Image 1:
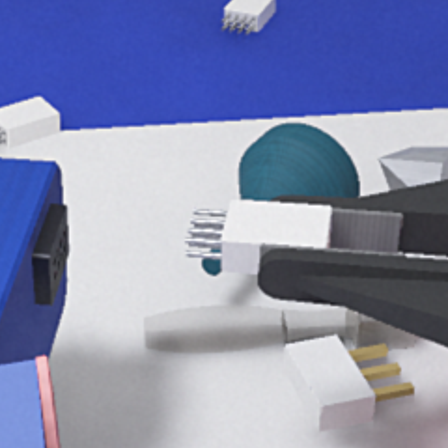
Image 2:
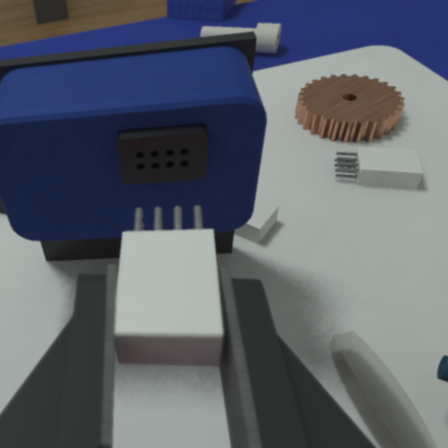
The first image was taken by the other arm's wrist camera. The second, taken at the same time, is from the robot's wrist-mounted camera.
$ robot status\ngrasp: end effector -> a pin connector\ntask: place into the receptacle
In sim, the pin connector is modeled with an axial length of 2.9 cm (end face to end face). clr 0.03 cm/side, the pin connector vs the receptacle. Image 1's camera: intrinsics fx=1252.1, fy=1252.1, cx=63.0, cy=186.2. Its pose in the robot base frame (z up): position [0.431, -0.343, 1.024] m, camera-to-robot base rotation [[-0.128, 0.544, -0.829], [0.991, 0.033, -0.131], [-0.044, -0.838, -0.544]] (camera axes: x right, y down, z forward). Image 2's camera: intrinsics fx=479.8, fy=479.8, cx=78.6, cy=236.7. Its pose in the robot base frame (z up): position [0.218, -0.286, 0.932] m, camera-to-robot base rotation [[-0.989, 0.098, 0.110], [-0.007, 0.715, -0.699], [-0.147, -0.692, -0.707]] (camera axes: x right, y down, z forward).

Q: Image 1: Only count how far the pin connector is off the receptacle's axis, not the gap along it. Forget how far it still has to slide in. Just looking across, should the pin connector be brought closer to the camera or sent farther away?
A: farther away

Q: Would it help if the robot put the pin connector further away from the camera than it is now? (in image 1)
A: Yes

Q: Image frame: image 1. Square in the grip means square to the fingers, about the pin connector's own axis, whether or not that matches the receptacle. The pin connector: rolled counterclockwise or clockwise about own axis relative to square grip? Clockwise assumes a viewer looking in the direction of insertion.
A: counterclockwise

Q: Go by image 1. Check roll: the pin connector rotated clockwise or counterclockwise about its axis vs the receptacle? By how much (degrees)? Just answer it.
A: 1° counterclockwise

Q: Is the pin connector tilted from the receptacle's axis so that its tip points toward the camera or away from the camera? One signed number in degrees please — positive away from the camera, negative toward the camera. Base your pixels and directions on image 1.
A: 4

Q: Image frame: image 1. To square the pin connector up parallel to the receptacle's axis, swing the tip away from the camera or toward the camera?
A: toward

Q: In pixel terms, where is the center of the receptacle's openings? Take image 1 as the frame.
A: (59, 254)

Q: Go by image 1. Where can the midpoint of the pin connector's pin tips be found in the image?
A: (189, 232)

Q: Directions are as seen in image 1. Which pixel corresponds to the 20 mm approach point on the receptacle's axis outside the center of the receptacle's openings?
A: (149, 261)

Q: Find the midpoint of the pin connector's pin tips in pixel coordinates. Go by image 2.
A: (168, 216)

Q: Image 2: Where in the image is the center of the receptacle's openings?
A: (162, 159)

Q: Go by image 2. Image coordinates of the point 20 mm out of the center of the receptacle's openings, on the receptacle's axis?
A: (166, 217)

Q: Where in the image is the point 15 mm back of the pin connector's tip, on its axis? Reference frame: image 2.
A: (167, 277)

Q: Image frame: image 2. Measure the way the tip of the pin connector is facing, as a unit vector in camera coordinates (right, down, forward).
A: [0.13, -0.69, 0.71]

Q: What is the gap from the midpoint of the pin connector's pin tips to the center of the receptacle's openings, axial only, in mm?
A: 28.8

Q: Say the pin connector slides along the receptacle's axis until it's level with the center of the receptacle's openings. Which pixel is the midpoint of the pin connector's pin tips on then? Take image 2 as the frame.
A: (161, 129)

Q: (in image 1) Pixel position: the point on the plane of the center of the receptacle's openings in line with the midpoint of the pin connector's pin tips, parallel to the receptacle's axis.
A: (57, 222)

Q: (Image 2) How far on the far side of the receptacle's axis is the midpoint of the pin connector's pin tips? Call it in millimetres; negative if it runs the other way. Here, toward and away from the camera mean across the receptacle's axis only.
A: -8.7
